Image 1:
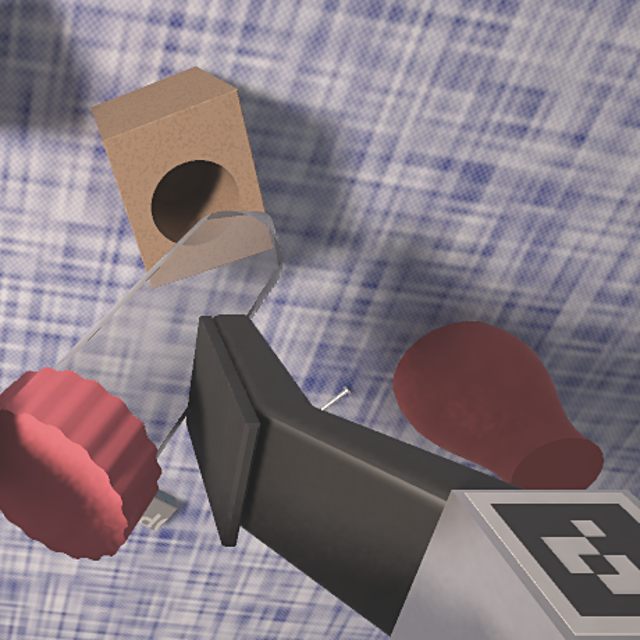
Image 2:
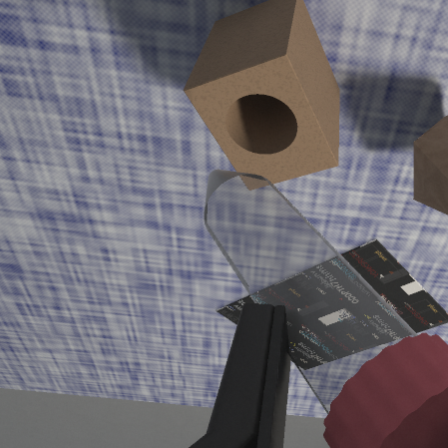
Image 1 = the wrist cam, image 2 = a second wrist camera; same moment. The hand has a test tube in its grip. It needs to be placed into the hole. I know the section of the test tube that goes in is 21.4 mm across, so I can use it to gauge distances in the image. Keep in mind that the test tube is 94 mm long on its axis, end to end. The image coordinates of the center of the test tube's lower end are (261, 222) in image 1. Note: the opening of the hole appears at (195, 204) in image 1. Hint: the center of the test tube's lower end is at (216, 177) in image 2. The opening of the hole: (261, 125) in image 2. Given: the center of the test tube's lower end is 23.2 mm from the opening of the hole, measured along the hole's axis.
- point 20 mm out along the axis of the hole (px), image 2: (253, 164)
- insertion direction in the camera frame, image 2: [0.03, -0.69, 0.72]
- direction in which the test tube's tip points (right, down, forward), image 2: [-0.52, -0.49, 0.70]
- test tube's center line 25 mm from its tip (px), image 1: (222, 269)
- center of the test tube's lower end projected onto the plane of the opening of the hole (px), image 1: (236, 194)
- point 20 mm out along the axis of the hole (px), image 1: (211, 228)
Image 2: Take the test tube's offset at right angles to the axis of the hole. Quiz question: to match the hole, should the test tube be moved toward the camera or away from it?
Toward it
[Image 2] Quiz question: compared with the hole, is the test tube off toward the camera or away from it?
Away from it
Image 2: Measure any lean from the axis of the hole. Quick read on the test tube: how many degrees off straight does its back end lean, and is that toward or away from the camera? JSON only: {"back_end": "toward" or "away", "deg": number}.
{"back_end": "toward", "deg": 20}
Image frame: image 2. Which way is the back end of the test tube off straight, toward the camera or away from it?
Toward the camera, by 20°.
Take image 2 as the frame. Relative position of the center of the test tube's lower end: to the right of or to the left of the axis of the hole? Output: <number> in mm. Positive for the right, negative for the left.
-9
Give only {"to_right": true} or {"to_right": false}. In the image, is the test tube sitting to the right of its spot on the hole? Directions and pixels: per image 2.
{"to_right": false}
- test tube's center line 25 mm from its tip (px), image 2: (251, 220)
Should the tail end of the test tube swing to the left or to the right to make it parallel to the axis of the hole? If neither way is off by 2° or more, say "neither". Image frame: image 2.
left
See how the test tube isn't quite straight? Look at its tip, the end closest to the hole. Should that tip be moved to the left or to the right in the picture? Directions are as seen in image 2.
Right
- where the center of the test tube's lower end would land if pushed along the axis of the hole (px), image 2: (230, 131)
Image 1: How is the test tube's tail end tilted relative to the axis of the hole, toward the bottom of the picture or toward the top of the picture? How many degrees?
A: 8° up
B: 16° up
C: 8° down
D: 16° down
C
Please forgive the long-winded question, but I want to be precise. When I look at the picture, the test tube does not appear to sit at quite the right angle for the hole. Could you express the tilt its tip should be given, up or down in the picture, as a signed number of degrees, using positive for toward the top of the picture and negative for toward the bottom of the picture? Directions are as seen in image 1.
-8°
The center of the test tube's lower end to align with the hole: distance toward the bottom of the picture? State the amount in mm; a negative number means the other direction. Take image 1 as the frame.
3
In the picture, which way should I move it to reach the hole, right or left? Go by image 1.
left
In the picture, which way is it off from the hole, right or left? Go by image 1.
right
